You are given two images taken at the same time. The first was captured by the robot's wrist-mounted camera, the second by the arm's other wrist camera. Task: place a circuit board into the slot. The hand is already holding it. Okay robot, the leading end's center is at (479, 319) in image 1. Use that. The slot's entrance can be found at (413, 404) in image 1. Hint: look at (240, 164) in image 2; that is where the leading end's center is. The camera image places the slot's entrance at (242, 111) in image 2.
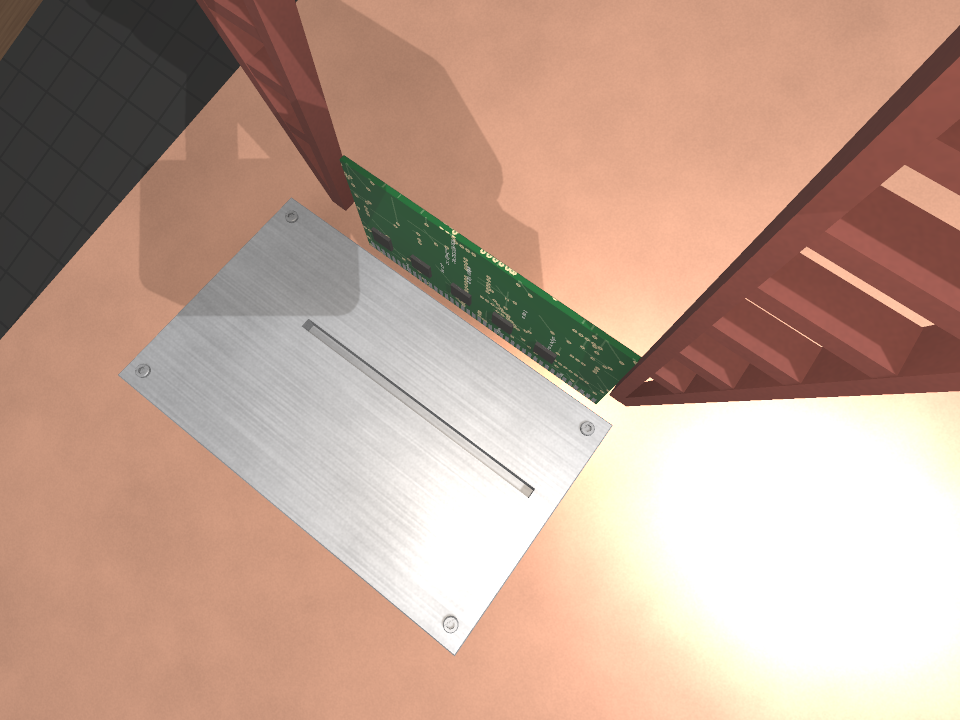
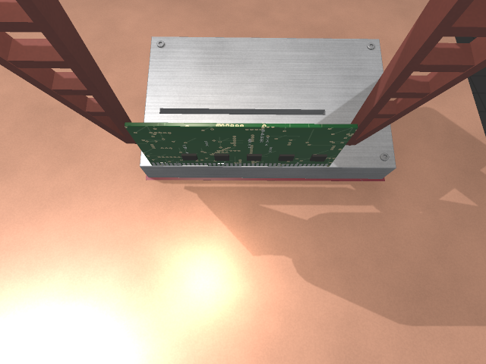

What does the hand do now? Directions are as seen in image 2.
Move the circuit board 31 mm away from the camera. Then push it straight in.

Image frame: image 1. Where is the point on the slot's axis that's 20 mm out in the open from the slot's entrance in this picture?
(406, 387)

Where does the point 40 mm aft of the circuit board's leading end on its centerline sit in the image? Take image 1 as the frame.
(482, 256)

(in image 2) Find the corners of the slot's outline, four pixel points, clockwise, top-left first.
(160, 108), (324, 109), (324, 115), (160, 113)

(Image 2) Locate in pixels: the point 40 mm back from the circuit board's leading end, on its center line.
(241, 127)

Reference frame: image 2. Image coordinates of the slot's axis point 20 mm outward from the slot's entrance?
(243, 90)

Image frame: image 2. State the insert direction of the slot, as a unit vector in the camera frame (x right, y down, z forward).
[-0.01, 0.29, 0.96]

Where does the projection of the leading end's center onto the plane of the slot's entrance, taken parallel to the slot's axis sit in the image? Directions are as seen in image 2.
(240, 168)

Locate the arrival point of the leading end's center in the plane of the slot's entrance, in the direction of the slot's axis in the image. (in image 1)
(479, 326)

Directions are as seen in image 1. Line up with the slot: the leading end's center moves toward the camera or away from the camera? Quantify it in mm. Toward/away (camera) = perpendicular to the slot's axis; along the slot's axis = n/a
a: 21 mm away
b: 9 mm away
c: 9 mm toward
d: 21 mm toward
d

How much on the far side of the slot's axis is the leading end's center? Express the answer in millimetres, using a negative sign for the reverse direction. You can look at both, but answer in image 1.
21
